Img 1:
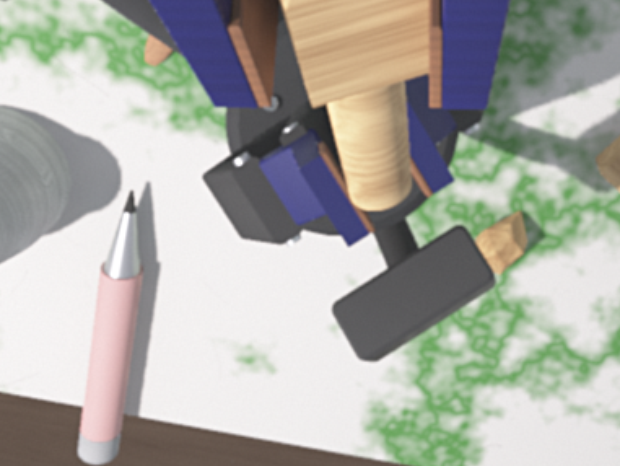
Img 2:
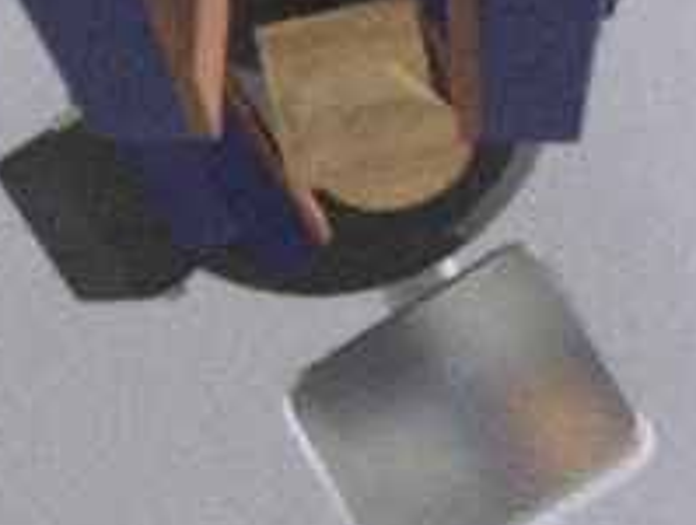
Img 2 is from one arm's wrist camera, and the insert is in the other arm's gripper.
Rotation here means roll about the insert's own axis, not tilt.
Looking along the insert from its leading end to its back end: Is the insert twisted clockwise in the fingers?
Yes
